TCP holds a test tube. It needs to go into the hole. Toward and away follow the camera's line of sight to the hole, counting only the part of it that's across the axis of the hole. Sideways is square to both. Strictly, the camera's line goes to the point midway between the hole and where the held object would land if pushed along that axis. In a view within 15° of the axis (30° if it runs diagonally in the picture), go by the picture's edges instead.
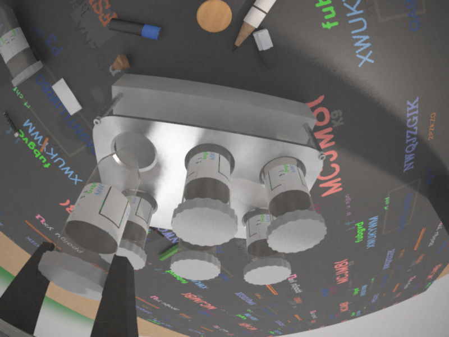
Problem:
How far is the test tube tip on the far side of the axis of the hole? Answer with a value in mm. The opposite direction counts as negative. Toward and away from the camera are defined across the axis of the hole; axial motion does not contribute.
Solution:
-3.9
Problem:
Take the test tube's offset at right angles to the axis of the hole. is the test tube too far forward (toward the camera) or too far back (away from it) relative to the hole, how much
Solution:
too far forward, 3.9 mm
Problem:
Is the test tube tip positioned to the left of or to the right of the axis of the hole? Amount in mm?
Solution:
3.0 mm left
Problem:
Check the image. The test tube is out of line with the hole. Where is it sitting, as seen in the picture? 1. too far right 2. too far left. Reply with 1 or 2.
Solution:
2
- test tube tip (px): [130, 149]
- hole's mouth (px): [133, 152]
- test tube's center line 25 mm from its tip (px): [118, 173]
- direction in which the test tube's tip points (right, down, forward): [0.01, -0.65, 0.76]
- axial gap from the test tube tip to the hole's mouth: 2.3 mm
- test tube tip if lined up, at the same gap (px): [132, 154]
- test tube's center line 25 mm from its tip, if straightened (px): [118, 173]
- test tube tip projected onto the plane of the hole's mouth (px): [131, 147]
